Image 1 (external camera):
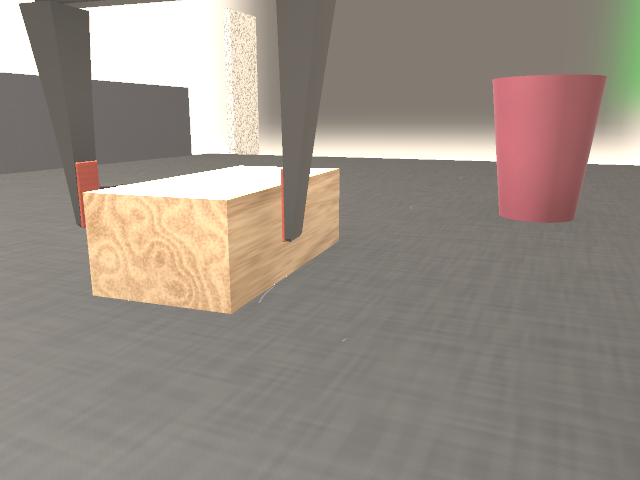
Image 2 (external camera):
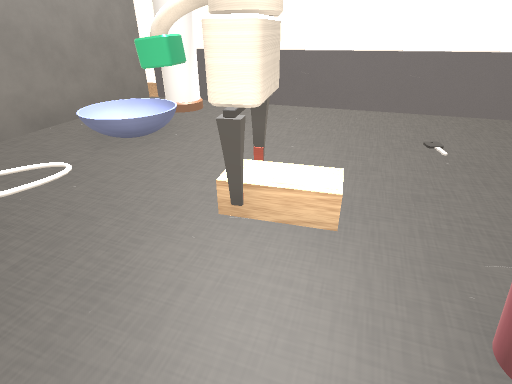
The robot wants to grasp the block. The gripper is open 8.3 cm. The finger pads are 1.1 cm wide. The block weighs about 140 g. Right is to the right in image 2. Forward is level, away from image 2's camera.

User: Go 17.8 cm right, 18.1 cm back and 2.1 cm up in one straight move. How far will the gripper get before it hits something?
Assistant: About 3.4 cm
